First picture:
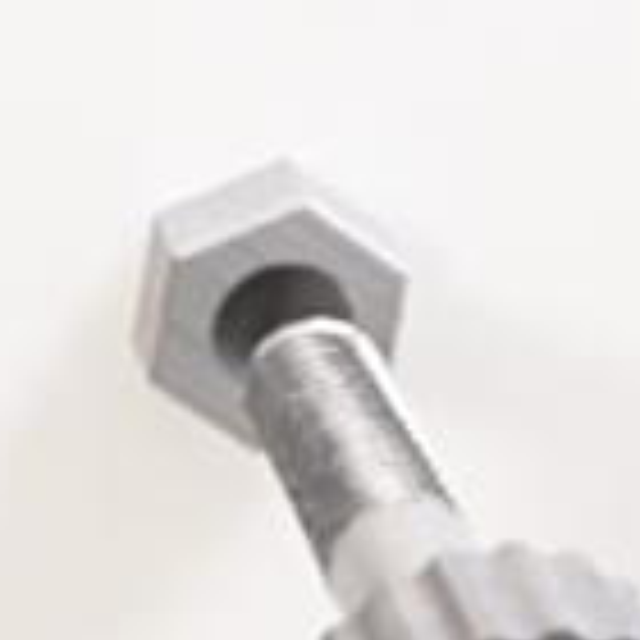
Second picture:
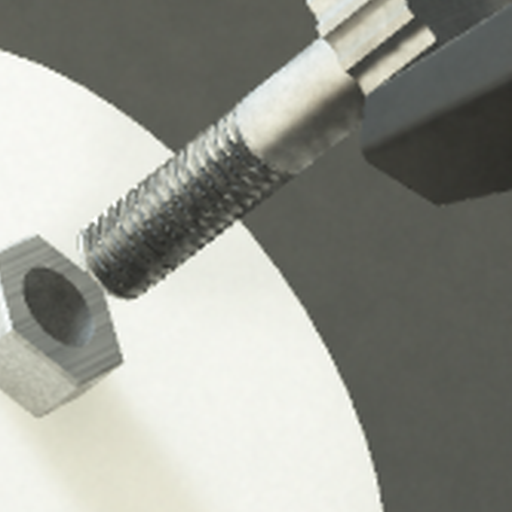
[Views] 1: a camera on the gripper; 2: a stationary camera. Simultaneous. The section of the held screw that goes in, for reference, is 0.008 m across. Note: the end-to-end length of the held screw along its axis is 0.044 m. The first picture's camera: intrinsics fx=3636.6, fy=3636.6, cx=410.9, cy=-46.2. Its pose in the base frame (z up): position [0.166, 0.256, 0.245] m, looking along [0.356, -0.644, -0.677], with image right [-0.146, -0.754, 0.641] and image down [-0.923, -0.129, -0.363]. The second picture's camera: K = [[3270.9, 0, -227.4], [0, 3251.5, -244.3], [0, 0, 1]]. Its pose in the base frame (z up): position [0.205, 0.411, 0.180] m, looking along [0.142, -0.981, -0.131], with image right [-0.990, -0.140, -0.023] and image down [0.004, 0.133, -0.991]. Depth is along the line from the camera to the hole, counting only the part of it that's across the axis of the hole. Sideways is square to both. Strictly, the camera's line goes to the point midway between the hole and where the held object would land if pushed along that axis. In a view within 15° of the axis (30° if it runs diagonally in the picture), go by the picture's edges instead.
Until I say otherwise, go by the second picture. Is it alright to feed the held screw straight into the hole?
Yes. It's lined up and straight, so slide it straight in.
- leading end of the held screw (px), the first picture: (310, 382)
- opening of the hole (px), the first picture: (282, 328)
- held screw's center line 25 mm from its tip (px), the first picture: (423, 607)
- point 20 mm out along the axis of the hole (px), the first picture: (364, 493)
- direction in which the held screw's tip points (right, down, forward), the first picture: [-0.25, -0.33, 0.91]
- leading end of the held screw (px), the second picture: (109, 264)
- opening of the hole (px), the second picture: (58, 306)
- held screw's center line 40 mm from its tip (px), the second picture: (425, 13)
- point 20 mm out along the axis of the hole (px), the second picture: (206, 189)
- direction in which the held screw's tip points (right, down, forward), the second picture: [-0.60, 0.60, 0.53]
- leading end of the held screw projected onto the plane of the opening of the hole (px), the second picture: (57, 305)
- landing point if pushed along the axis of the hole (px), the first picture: (282, 326)
